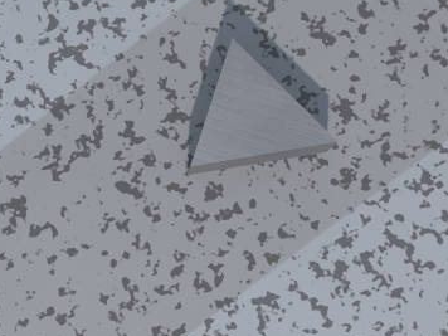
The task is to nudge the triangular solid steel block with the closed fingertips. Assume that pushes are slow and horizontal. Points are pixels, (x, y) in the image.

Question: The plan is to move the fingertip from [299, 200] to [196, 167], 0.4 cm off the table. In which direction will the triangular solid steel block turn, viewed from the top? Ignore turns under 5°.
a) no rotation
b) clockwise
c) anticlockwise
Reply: b

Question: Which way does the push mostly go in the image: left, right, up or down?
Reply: left
